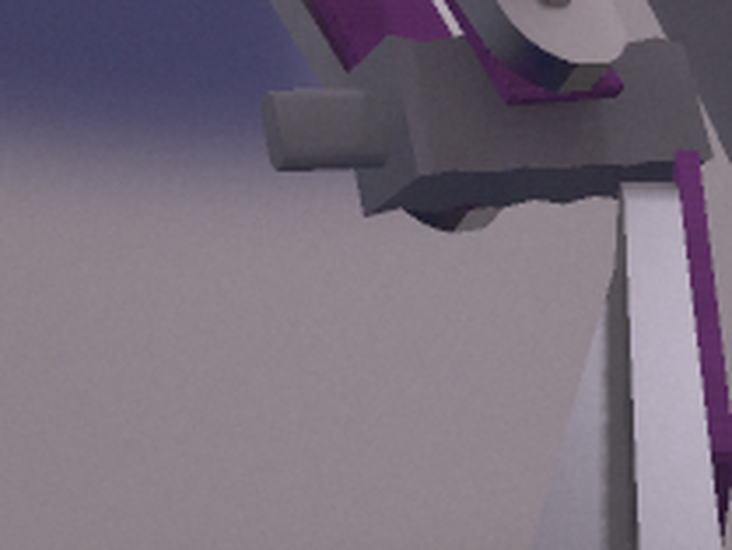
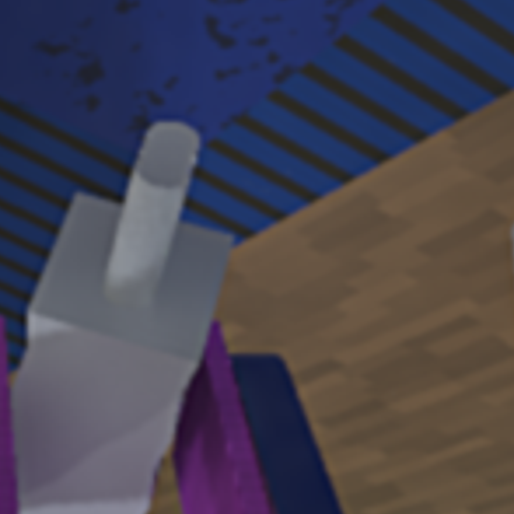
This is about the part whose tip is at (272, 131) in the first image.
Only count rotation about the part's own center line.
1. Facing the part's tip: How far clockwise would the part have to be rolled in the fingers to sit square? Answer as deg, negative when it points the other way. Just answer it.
-18.3
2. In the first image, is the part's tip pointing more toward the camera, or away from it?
Toward
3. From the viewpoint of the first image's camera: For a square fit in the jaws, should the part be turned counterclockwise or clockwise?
Counterclockwise
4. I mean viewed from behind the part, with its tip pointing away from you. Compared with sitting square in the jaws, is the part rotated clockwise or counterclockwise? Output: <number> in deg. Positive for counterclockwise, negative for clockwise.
18.3
